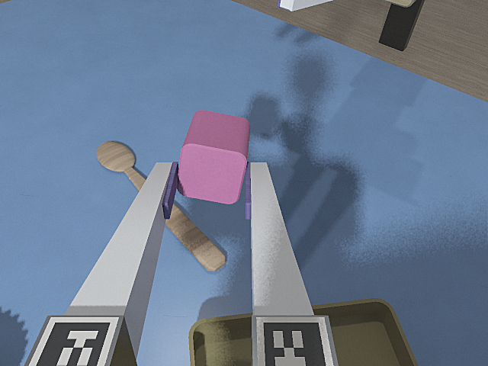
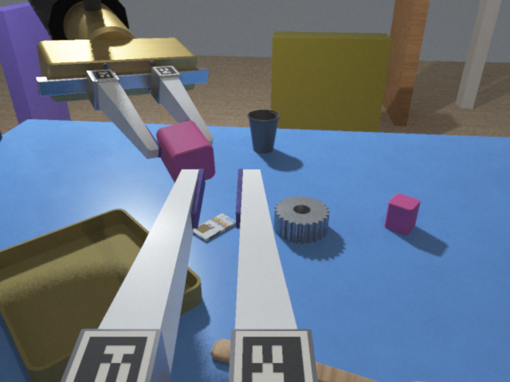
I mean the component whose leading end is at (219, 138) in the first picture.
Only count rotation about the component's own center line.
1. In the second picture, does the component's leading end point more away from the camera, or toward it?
Toward
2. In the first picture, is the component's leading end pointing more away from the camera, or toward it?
Away
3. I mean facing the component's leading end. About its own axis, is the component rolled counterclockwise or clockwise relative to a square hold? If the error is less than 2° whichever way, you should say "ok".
Counterclockwise
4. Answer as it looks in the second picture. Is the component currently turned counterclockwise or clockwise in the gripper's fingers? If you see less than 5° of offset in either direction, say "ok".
Counterclockwise
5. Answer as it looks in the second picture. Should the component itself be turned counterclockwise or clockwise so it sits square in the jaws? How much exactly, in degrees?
11° clockwise
